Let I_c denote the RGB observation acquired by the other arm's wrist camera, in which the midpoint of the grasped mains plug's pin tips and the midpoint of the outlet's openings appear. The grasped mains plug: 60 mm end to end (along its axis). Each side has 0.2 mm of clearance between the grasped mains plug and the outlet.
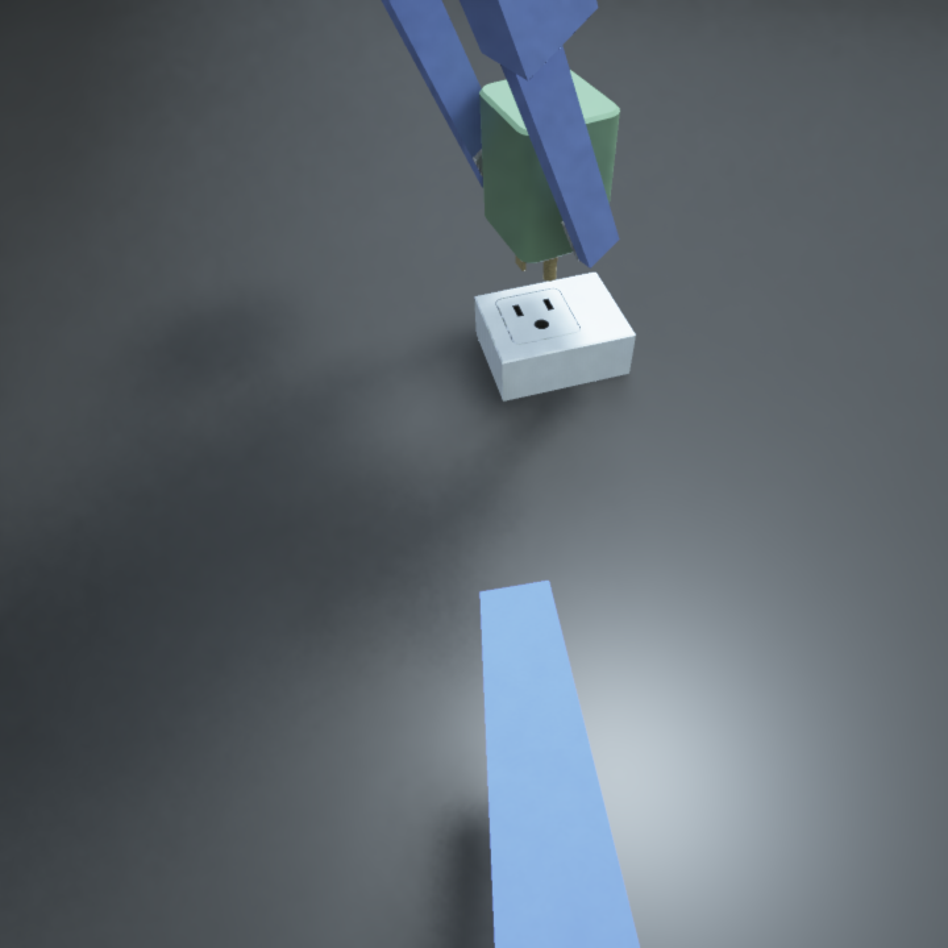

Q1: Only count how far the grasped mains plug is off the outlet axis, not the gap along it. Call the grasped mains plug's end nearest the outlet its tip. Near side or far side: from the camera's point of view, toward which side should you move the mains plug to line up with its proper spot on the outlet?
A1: Far side

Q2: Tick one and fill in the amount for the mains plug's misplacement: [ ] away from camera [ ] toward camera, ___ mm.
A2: Toward camera, 3.8 mm

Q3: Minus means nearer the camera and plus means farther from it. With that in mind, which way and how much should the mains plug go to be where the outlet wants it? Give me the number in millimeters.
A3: +3.8 mm

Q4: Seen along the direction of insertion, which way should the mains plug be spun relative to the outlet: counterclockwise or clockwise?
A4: It should be spun clockwise.

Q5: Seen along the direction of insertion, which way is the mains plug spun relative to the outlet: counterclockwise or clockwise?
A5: It's spun counterclockwise.

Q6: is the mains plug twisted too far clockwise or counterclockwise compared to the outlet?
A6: counterclockwise

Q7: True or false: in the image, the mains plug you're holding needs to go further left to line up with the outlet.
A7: True

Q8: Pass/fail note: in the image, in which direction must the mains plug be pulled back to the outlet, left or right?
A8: Left
